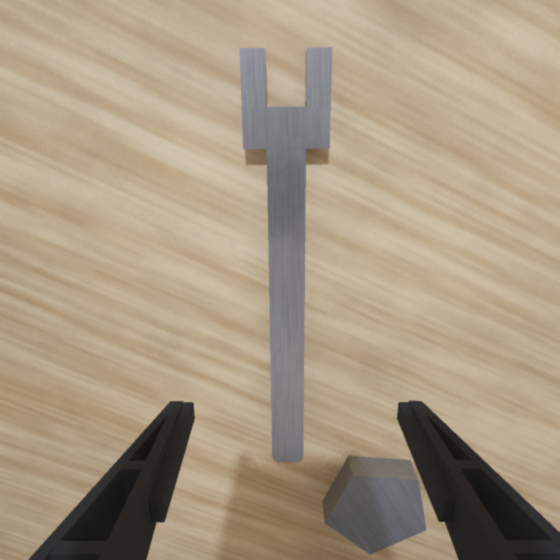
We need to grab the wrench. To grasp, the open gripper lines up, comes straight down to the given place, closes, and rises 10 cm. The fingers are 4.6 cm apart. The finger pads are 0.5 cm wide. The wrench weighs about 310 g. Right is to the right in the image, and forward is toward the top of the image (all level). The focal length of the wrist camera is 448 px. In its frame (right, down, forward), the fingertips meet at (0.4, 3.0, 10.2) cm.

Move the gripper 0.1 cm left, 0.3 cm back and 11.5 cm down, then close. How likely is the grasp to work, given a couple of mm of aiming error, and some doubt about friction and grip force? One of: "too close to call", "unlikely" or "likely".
too close to call
